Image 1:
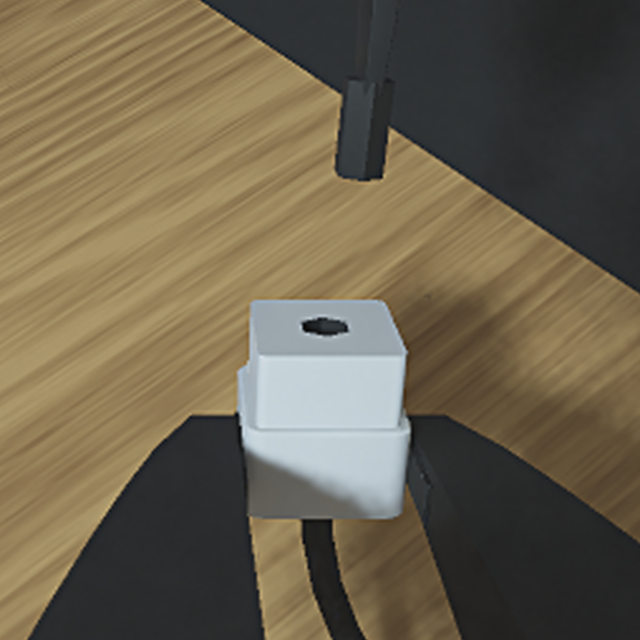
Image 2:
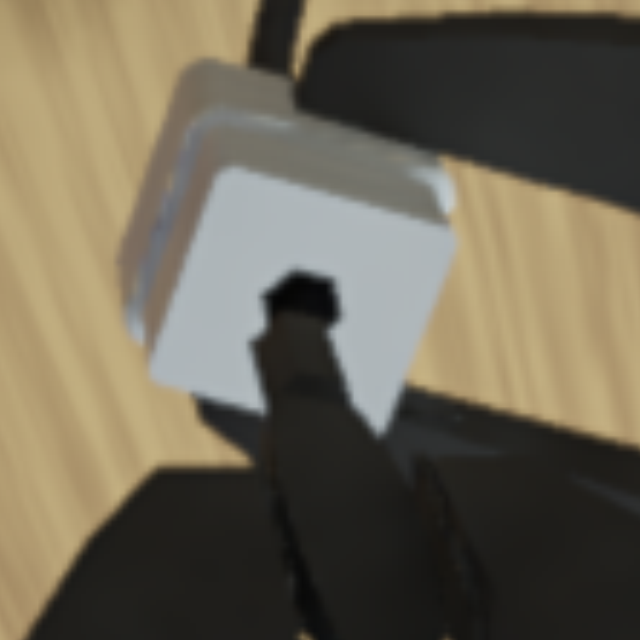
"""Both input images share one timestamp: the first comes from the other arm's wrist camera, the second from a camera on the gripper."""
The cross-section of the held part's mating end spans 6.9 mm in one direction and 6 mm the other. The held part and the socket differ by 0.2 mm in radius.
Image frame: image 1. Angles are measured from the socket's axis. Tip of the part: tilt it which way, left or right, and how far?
3° to the right
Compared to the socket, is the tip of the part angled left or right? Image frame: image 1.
Left.
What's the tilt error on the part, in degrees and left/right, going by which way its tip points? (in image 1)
3° left
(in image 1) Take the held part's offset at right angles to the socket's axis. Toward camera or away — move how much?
5.0 mm toward the camera.
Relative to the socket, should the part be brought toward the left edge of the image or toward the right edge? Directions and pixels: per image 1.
It should be brought toward the left edge.
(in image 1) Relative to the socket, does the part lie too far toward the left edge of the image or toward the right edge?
It lies too far toward the right edge.
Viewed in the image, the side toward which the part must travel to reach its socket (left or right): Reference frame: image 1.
Left
